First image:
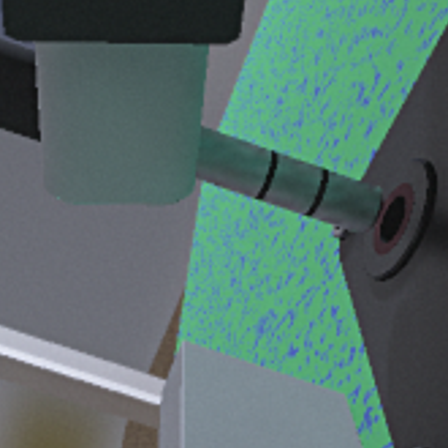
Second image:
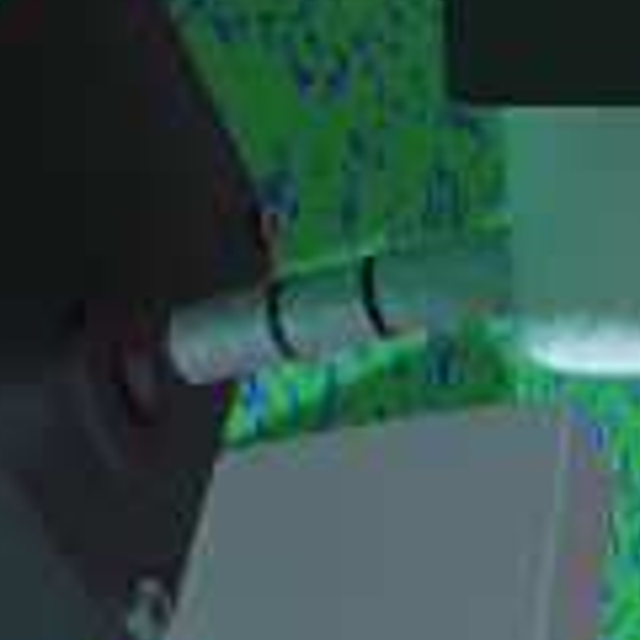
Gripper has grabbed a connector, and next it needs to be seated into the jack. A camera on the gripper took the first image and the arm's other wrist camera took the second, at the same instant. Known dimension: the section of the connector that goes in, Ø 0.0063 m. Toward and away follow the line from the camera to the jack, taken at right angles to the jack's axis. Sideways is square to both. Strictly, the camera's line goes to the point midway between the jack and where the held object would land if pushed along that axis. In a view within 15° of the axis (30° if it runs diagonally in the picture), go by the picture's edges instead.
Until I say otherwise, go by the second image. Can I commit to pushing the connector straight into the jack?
No. Tilt the connector's rear end 4° further from the camera, pivoting on its tip. Shift the connector 1.7 mm toward the bottom of the picture and 1.0 mm nearer to the camera. Then guide it straight in.
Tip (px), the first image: [375, 213]
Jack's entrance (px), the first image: [392, 219]
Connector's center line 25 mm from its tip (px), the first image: [210, 156]
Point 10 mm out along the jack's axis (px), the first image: [330, 201]
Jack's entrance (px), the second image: [136, 384]
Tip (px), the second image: [180, 347]
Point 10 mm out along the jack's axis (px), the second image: [254, 347]
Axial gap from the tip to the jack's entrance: 3.8 mm
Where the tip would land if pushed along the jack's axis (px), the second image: [136, 361]
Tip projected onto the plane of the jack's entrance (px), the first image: [399, 220]
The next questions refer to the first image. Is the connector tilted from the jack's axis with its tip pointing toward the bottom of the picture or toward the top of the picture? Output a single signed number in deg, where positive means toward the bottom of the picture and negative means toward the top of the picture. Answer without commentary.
2
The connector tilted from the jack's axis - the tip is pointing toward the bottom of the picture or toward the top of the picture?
Down
